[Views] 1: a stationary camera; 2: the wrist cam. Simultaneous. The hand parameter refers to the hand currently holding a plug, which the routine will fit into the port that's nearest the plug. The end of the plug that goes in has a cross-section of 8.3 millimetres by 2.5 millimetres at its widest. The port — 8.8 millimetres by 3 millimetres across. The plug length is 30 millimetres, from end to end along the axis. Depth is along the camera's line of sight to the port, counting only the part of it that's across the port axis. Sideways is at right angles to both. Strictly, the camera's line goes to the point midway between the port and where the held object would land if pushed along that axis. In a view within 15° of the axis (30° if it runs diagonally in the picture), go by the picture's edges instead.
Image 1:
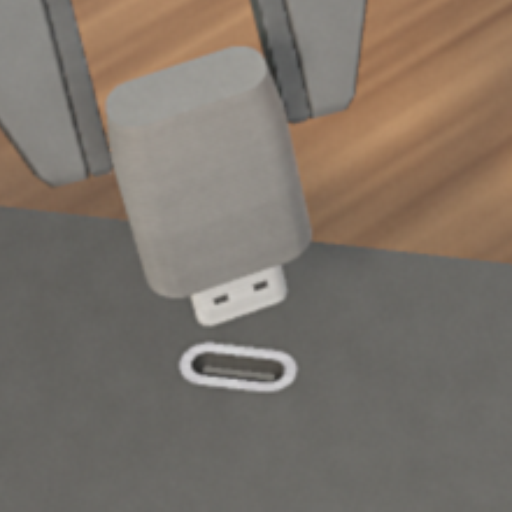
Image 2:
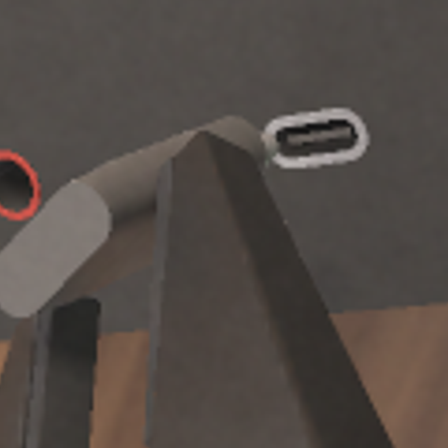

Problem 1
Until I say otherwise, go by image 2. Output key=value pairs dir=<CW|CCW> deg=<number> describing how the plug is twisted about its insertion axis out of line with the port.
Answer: dir=CCW deg=30.4
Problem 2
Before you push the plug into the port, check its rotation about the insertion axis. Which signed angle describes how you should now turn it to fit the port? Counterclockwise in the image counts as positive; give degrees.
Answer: -30.4°
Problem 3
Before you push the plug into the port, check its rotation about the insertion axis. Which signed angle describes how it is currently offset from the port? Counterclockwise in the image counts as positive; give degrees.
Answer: +30.4°
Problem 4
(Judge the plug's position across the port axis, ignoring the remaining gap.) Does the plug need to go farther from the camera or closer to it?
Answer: Closer to the camera, by 1.0 mm.
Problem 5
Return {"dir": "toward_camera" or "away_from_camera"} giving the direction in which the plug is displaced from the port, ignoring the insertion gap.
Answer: {"dir": "away_from_camera"}
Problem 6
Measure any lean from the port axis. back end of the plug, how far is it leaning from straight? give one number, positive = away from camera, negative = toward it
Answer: -4.7°
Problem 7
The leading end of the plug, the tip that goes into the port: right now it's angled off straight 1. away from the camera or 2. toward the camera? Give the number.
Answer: 1
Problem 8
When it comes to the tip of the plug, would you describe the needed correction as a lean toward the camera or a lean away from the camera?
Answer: Toward
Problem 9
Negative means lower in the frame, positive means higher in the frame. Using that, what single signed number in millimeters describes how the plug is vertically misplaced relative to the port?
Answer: +1.4 mm
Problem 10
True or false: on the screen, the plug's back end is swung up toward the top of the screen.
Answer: True
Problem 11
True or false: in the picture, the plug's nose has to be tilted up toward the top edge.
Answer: True
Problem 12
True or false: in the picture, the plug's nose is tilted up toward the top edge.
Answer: False
